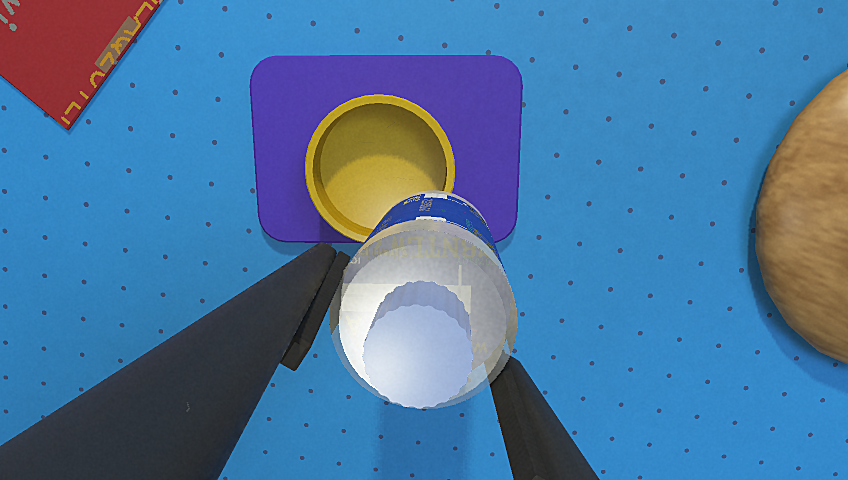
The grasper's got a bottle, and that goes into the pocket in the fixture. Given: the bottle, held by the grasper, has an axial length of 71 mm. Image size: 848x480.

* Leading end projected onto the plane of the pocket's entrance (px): (433, 238)
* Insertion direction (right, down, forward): [0.02, -0.22, 0.98]
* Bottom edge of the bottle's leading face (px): (433, 295)
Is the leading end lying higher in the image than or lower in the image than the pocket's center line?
Lower
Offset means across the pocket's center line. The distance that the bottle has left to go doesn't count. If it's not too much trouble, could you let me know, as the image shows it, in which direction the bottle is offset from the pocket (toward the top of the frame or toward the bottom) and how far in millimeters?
Toward the bottom of the frame, 19.0 mm
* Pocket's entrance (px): (379, 172)
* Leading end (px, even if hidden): (433, 247)
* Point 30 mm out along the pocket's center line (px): (367, 186)
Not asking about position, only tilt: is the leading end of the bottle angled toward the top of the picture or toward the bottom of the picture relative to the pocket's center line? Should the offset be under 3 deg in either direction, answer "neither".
neither
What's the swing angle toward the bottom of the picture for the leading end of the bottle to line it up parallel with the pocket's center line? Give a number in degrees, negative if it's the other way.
-1.3
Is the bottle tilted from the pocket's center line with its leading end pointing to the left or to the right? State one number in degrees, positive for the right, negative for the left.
2.0
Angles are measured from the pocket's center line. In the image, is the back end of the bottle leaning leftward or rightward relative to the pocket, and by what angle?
Leftward, 2.0°
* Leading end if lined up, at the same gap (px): (375, 176)
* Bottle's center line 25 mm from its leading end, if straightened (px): (433, 273)
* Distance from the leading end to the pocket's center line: 24.3 mm
